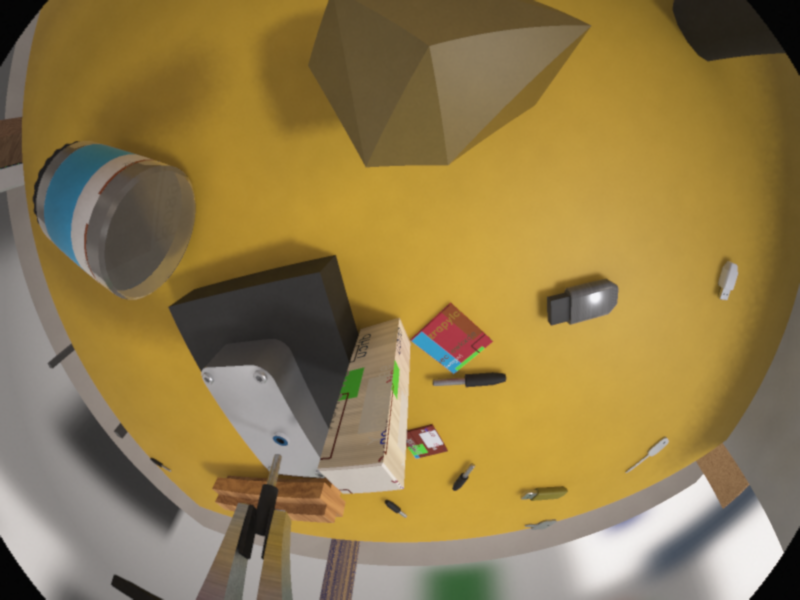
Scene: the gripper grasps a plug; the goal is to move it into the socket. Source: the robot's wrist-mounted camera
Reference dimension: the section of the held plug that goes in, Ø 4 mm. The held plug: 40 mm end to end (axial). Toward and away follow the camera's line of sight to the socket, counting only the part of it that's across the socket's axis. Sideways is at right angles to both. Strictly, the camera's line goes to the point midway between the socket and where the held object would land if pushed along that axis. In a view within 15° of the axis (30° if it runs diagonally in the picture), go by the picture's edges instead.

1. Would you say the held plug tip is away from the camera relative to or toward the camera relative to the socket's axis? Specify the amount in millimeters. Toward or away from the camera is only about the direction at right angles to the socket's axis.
toward, 1.3 mm
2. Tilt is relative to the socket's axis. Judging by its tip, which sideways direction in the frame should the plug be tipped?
Right
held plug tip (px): [278, 455]
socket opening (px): [280, 440]
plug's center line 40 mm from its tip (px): [260, 533]
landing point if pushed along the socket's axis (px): [284, 441]
